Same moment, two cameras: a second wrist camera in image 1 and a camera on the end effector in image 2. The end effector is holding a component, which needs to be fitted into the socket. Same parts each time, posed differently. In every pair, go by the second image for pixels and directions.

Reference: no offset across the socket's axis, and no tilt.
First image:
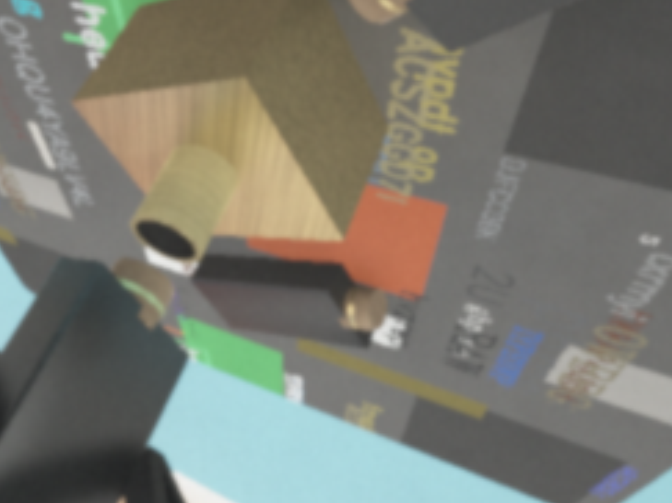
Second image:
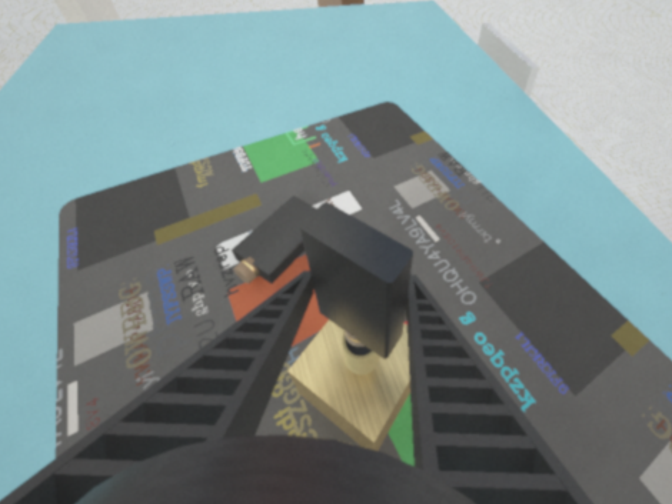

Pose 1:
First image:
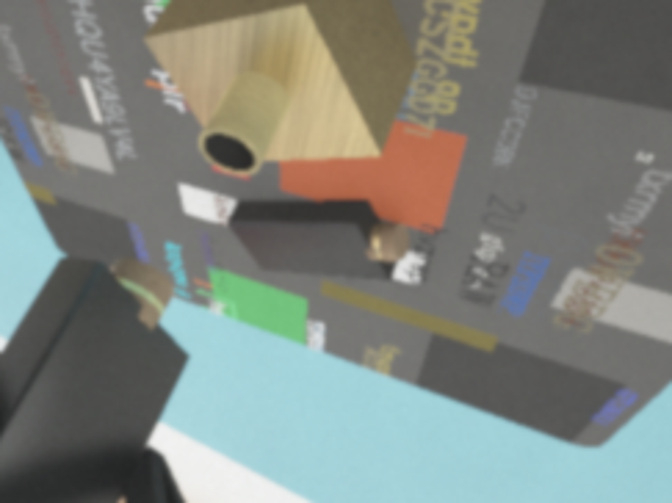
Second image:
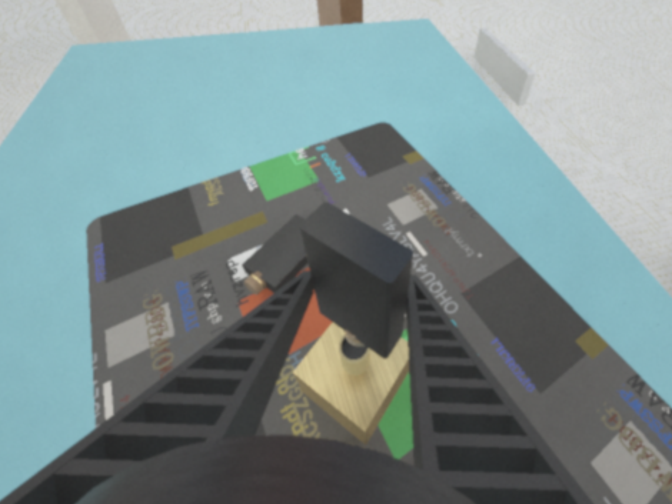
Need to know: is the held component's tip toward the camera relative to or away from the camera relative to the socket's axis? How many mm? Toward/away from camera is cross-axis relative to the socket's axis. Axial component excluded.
toward, 13 mm

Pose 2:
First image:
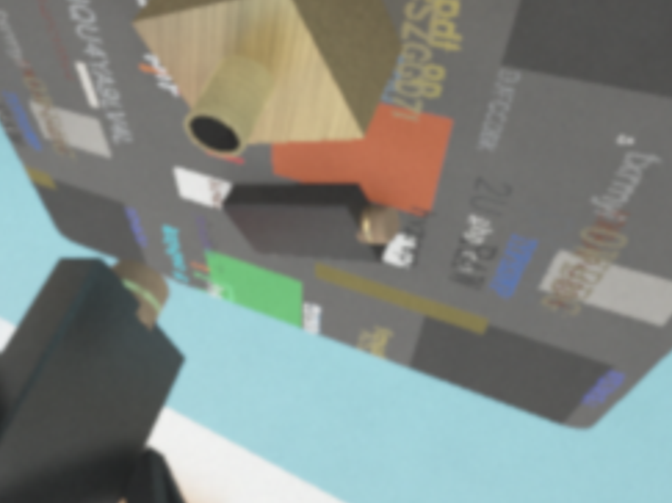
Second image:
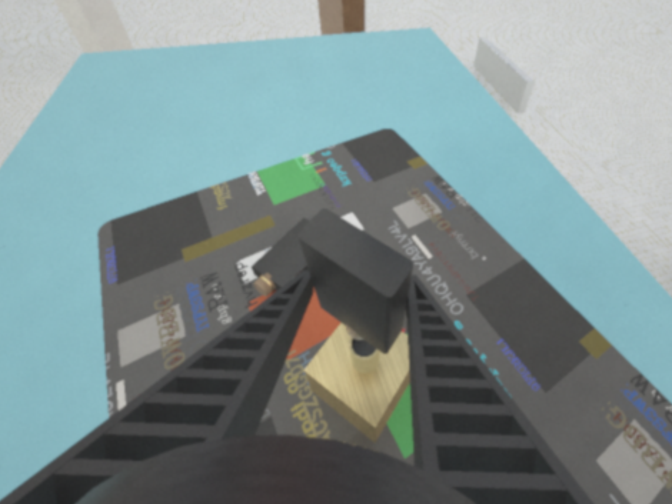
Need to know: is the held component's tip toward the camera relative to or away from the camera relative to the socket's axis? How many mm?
toward, 13 mm

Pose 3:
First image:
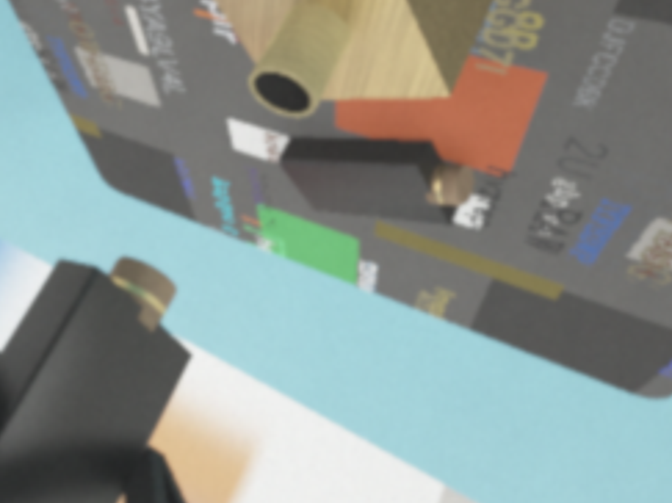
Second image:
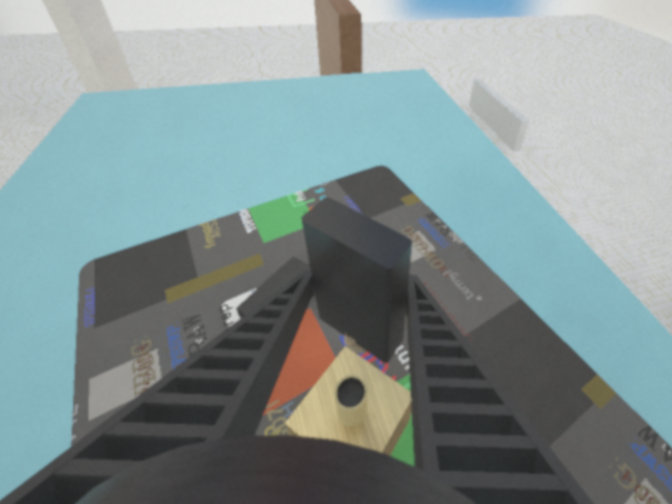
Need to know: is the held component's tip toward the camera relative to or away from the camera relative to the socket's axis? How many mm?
toward, 2 mm
